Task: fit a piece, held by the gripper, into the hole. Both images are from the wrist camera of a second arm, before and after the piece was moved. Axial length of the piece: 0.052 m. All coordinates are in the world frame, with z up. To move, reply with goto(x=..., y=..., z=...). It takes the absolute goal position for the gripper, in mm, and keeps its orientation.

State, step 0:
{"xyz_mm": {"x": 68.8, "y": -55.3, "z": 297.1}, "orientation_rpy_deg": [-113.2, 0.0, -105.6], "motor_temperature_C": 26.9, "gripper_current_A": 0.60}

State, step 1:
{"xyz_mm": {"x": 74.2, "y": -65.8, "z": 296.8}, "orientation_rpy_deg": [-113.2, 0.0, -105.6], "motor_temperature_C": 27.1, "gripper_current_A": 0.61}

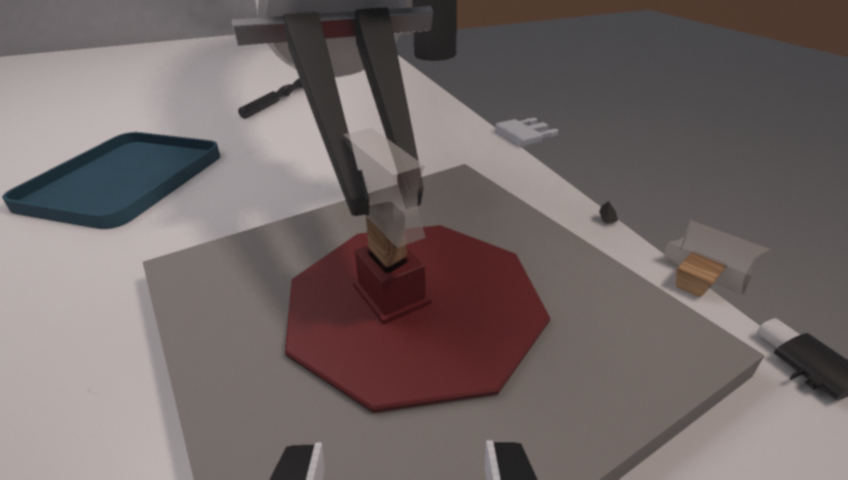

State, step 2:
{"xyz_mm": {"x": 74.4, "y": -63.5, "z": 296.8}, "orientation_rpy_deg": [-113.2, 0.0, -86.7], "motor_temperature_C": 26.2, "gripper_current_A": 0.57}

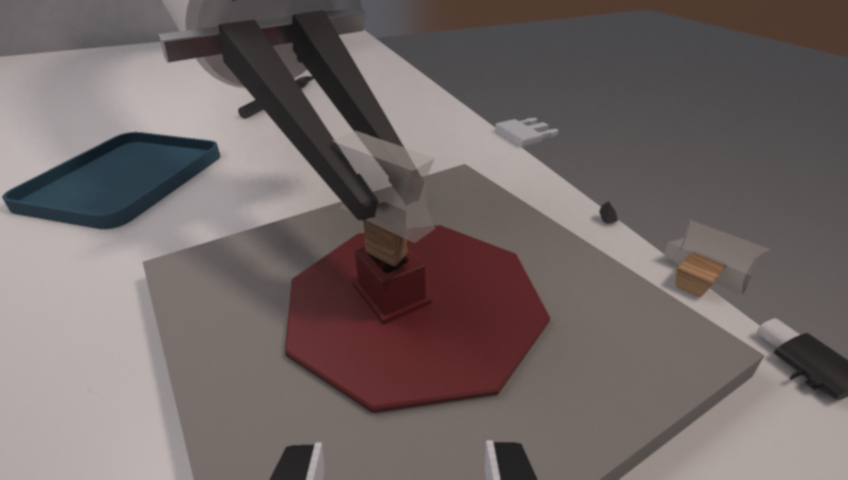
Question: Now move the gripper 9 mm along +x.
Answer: goto(x=83.4, y=-63.5, z=296.8)

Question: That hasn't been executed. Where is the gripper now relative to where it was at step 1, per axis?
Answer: {"x": 0.2, "y": 2.3, "z": 0.0}

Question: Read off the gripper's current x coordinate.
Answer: 74.4
